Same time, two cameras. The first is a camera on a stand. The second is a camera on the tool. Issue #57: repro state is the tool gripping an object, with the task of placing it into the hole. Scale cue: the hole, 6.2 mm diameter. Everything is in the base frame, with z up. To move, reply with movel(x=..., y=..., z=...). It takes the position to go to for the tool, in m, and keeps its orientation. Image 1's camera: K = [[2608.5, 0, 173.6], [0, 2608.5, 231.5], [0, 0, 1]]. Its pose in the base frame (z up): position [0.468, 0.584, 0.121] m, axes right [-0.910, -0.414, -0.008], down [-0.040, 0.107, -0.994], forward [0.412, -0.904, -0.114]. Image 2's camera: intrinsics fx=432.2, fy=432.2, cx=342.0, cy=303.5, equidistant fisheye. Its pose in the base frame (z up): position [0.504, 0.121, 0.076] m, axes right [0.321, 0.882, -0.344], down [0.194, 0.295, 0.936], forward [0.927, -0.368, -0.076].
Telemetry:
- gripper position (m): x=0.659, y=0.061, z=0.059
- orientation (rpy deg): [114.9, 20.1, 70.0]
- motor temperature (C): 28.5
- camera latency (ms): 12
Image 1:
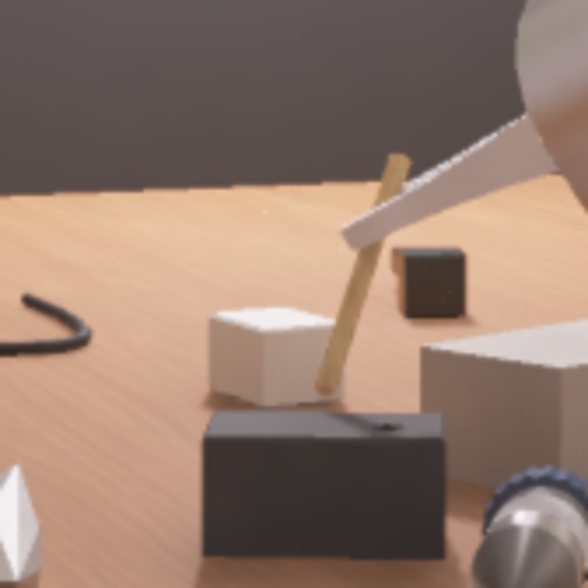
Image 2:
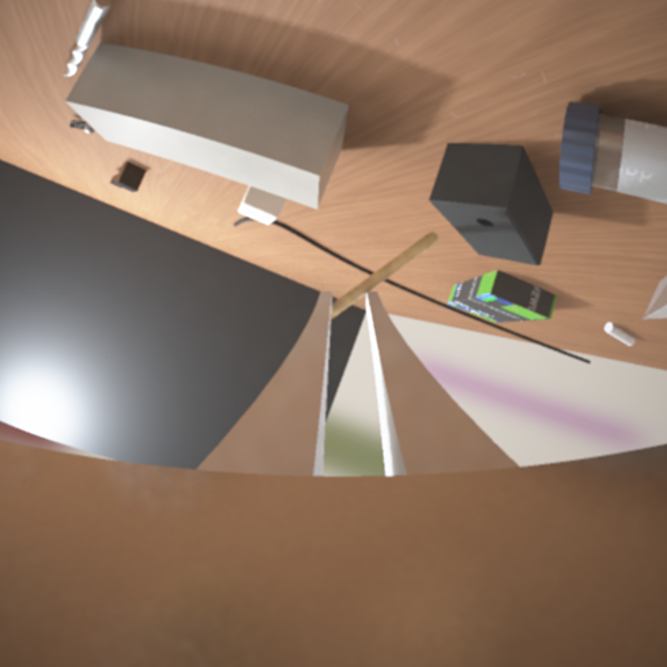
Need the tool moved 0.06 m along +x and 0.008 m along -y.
movel(x=0.719, y=0.053, z=0.059)
